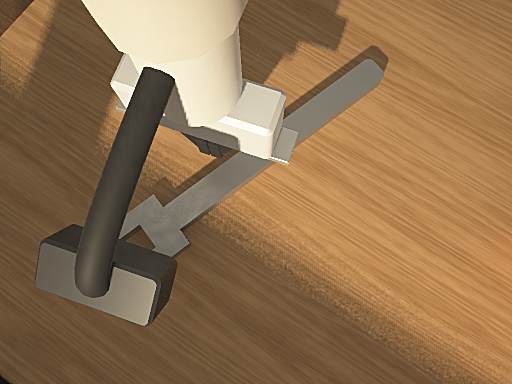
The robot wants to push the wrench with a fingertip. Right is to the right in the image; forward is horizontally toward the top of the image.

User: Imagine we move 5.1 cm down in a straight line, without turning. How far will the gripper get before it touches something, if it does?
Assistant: About 2.4 cm
